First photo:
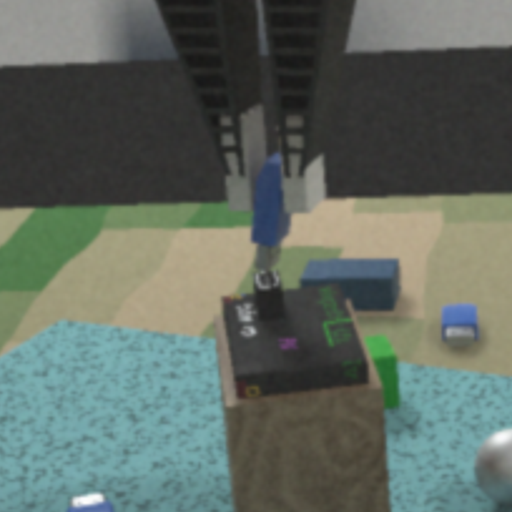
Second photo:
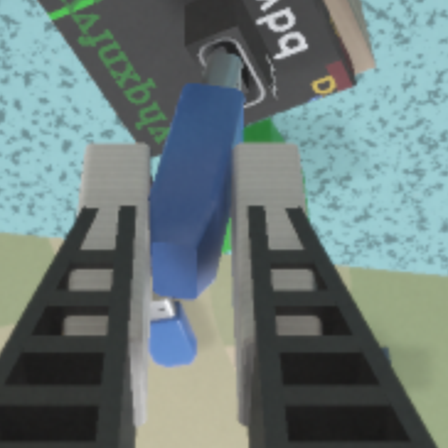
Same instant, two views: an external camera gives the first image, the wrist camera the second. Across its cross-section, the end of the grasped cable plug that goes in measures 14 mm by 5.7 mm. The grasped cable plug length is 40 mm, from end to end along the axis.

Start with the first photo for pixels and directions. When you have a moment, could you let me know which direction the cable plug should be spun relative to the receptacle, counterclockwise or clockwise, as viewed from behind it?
Counterclockwise
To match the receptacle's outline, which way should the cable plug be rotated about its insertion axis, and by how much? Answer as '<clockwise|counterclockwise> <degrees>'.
counterclockwise 25
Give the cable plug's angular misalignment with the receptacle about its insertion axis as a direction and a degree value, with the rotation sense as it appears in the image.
clockwise 25 deg
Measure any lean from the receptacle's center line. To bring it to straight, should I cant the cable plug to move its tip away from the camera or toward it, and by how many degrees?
Tip toward the camera, 3°
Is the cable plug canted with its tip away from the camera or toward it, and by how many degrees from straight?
Tip away from the camera, 3°
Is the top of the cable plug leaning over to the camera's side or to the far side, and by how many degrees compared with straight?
To the camera's side, 3 degrees.
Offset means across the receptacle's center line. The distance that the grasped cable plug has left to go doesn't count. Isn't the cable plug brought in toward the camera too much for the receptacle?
Yes
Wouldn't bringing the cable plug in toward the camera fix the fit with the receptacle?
No
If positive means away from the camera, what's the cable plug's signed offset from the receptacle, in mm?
-3 mm
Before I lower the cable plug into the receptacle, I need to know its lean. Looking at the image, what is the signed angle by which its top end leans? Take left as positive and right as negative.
-11°
